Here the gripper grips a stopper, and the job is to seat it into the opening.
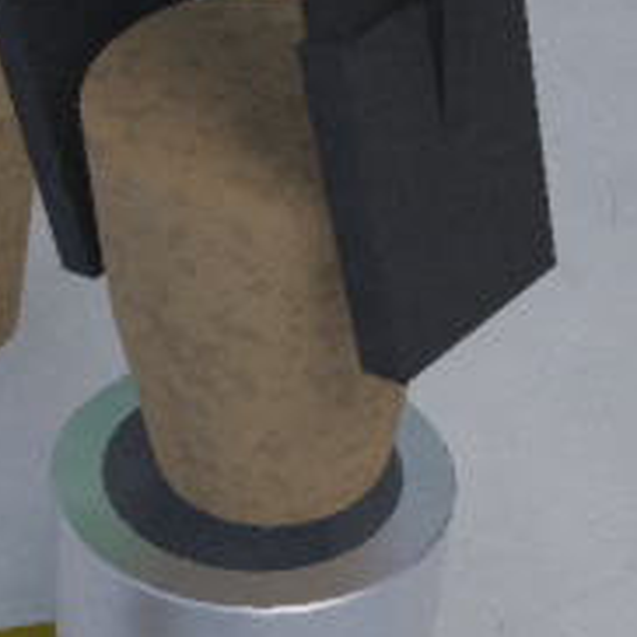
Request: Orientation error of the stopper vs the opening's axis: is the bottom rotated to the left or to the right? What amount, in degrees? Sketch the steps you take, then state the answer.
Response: Bottom at [271, 439]
30 mm back along its center line: [269, 223]
If it were straight, that would be at [286, 205]
The difference has a component of 15.9 px to the left
At about 10.16 px/mm, that's 15.9 / 10.16 = 1.6 mm
Its back end leans asin(1.6 / 30) = 3° that way, so its bottom points to the right
Final answer: 3° right

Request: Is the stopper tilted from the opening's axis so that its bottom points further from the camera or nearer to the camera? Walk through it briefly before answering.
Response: If it were straight, the stopper would be seen about 51° from end-on
It's seen about 45° from end-on
Its back end leans 51 - 45 = 6° nearer to the camera, so its bottom points further from the camera
Final answer: Further

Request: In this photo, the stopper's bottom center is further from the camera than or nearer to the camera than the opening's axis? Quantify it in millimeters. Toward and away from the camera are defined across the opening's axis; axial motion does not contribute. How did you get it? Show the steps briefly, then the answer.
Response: Bottom at [271, 439], opening at [251, 468]
Gap along the axis ≈ 2.9 mm
Pushed straight in, it lands at [270, 459]
Its miss has a component of 9.7 px further from the camera
Scale that way ≈ 5.79 px/mm
Offset = 9.7 / 5.79 = 1.7 mm
Final answer: 1.7 mm further

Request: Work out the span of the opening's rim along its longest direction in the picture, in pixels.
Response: 301

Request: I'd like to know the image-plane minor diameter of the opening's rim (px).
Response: 194
